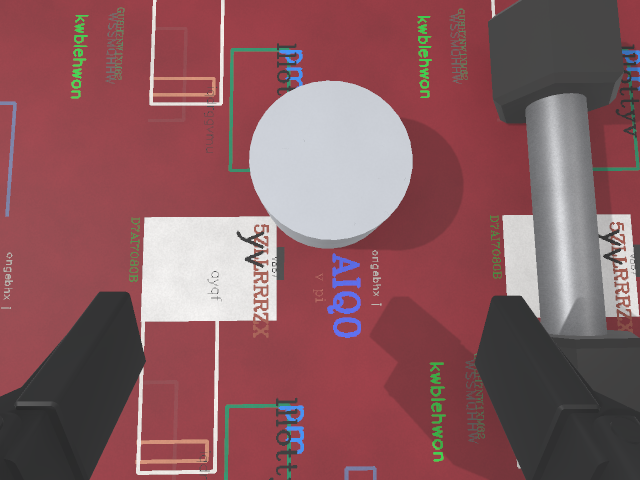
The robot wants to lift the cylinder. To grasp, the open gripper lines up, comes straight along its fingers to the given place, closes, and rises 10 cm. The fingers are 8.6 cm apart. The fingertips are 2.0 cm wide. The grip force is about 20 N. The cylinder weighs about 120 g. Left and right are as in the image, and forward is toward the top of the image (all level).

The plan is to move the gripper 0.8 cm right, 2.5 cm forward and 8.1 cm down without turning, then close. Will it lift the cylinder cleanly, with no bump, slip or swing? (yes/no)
no

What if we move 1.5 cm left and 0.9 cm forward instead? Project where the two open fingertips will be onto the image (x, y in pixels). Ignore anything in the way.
[81, 290] and [422, 293]

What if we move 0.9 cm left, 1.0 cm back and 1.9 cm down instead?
[133, 357] and [428, 359]

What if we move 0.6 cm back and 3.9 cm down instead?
[184, 336] and [437, 338]
